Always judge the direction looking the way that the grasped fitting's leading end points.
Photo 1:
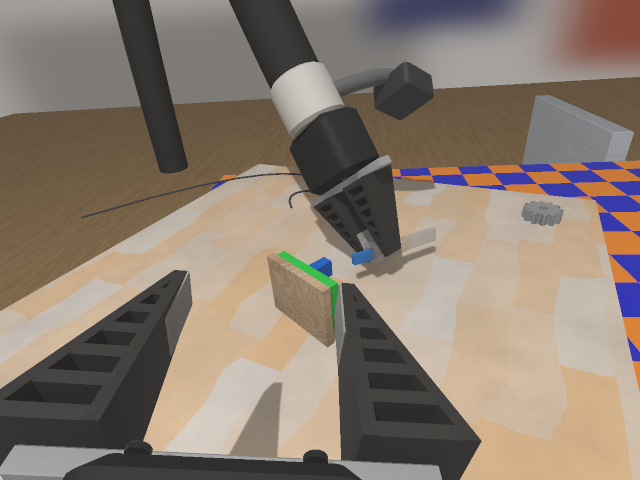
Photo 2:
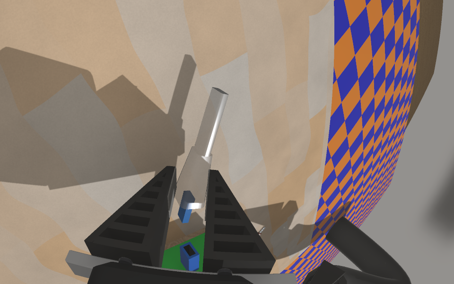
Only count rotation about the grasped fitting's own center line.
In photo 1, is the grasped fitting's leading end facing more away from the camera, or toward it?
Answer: toward

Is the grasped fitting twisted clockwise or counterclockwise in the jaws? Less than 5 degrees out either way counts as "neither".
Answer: counterclockwise
